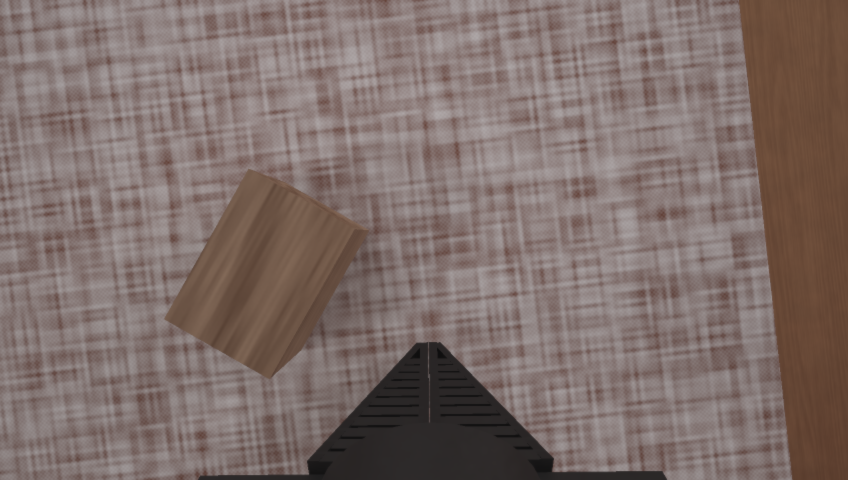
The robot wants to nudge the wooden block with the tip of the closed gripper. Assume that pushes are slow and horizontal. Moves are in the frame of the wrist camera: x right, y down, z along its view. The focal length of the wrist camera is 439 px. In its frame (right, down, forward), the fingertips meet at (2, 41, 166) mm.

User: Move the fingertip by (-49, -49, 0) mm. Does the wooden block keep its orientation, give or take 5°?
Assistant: No.
